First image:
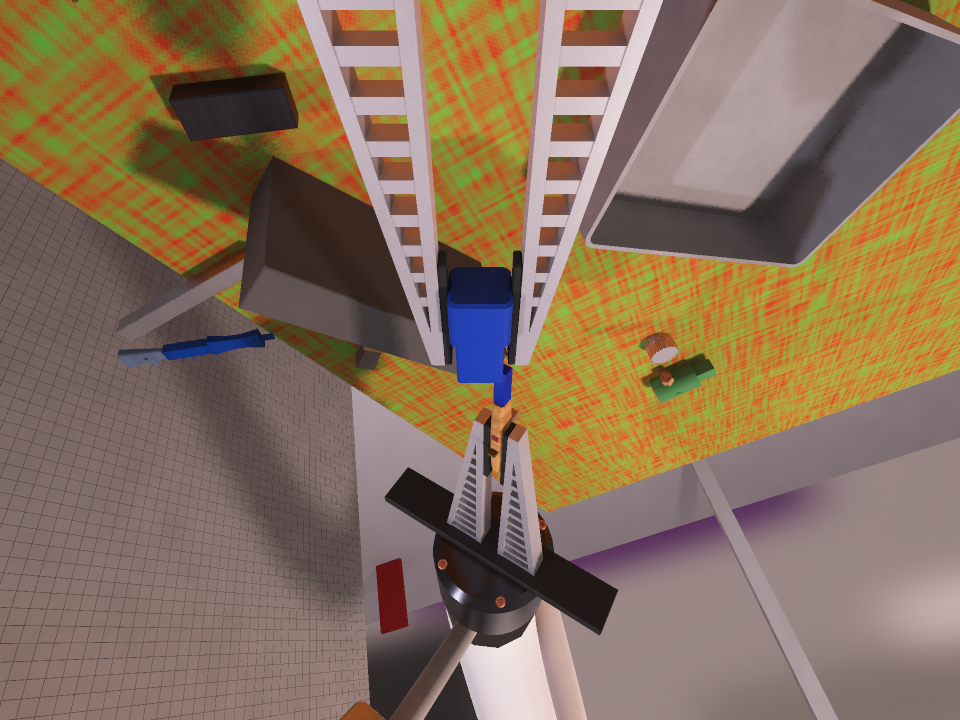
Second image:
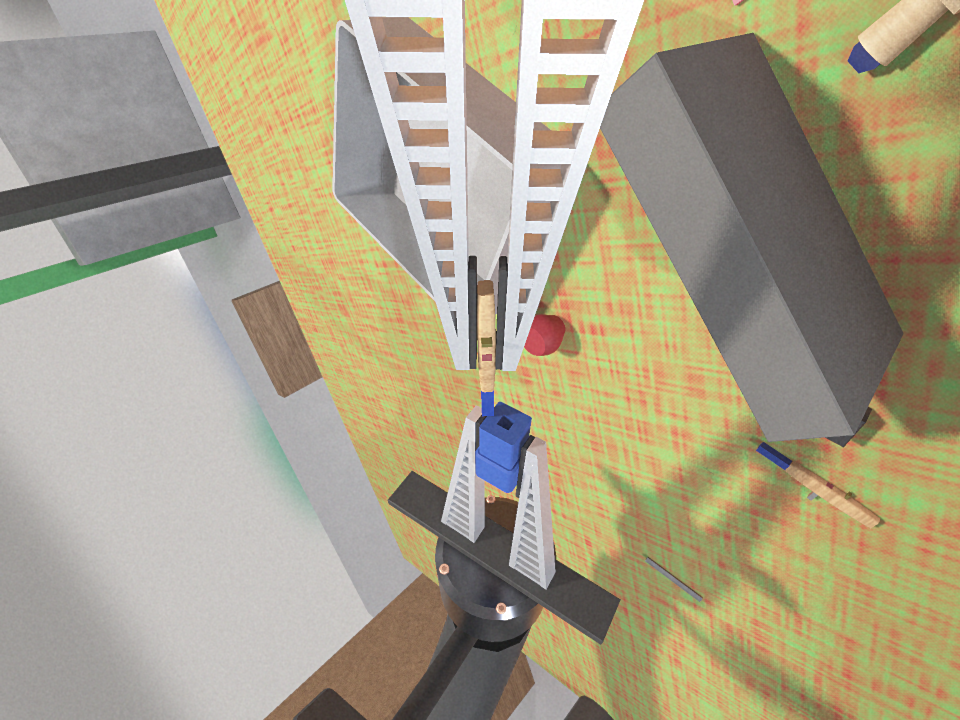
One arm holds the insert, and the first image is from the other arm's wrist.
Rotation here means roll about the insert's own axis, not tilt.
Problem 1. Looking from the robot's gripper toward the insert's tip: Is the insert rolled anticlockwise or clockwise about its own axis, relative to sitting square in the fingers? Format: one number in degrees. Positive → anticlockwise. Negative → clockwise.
2
